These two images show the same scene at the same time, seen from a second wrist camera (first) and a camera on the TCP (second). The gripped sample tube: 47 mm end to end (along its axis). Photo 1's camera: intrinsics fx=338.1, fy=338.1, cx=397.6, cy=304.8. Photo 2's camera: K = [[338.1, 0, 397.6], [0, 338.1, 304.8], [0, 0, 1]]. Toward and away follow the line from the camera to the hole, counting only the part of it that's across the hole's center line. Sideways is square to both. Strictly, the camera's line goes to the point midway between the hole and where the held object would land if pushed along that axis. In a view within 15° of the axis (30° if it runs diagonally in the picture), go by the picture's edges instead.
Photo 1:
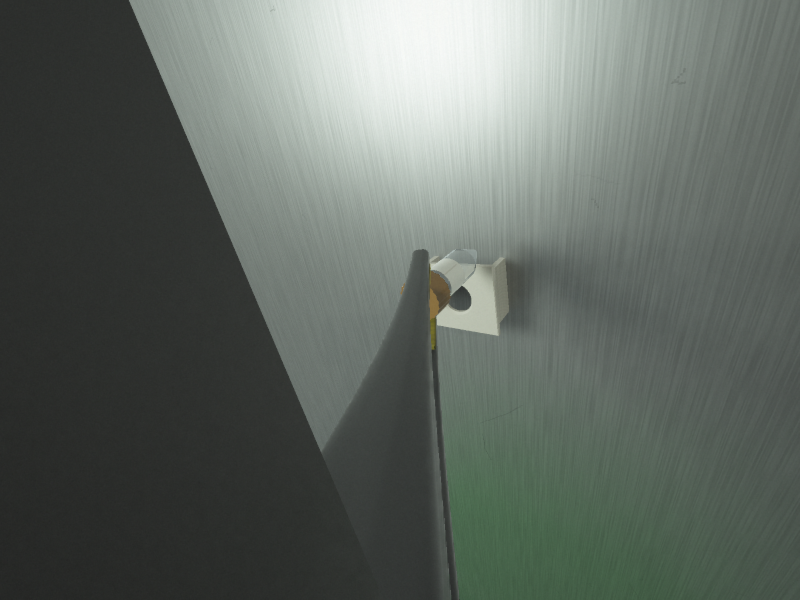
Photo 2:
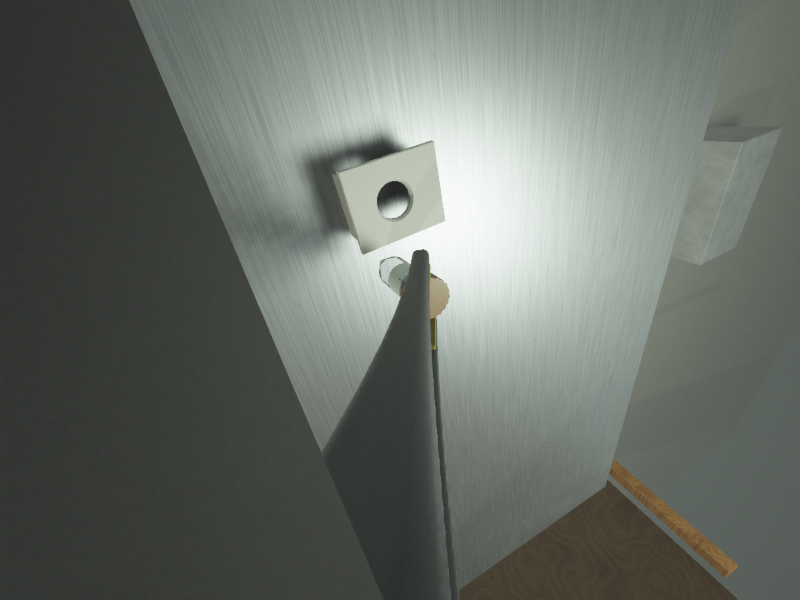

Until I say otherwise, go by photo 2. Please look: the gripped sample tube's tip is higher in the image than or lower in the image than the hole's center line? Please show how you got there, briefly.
Tip at x=382, y=262, hole at x=394, y=200
Gap along the axis ≈ 1.1 mm
Pushed straight in, it lands at x=381, y=262
Its miss has a component of 59.4 px down in the image
Scale that way ≈ 2.07 px/mm
Offset = 59.4 / 2.07 = 28.7 mm
Answer: lower
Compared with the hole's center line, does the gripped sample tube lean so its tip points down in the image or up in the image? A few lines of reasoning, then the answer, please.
Tip at x=382, y=262
30 mm back along its center line: x=410, y=284
If it were straight, that would be at x=410, y=286
The difference has a component of 2.3 px up in the image
At about 2.18 px/mm, that's 2.3 / 2.18 = 1.1 mm
Its tail end leans asin(1.1 / 30) = 2° that way, so its tip points down in the image
Answer: down
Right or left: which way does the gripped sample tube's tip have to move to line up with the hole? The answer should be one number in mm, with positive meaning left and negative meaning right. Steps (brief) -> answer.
Tip at x=382, y=262, hole at x=394, y=200
Gap along the axis ≈ 1.1 mm
Pushed straight in, it lands at x=381, y=262
Its miss has a component of 13.9 px left
Scale that way ≈ 1.95 px/mm
Offset = 13.9 / 1.95 = 7.1 mm
Answer: -7.1
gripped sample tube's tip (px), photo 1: x=473, y=252
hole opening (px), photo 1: x=455, y=298
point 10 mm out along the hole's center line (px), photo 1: x=446, y=307
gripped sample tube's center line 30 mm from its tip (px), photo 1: x=441, y=281
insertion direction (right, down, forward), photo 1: [0.59, -0.46, 0.67]
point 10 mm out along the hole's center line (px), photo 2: x=404, y=205
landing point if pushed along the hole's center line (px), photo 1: x=474, y=252
